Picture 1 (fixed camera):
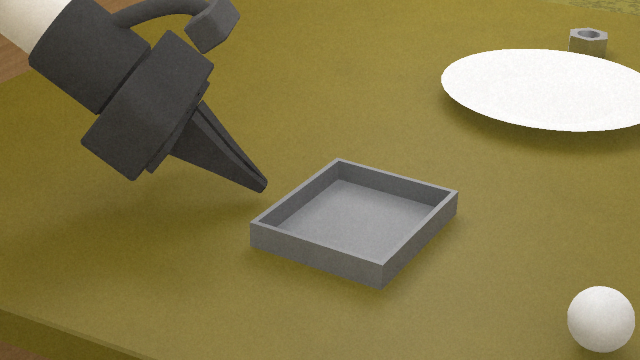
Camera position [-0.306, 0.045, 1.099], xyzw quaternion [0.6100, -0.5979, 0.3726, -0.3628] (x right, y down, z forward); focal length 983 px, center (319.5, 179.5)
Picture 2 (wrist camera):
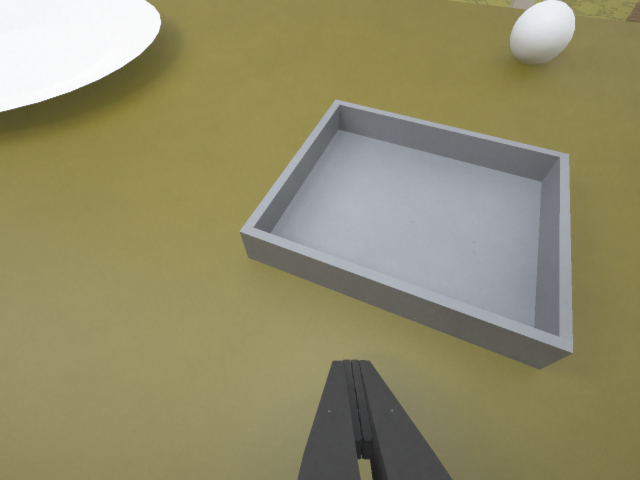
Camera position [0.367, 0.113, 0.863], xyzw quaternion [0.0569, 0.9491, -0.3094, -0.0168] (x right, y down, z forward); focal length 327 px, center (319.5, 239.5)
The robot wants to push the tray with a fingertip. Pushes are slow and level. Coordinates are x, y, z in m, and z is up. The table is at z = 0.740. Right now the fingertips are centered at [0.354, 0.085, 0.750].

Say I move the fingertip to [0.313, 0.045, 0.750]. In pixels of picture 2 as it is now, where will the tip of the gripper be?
[432, 255]

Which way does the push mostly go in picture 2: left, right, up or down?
up

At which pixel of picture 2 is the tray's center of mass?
[412, 209]

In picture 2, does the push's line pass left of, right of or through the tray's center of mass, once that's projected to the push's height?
Right of it

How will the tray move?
It slides, and turns counterclockwise by about 10° (seen from above).
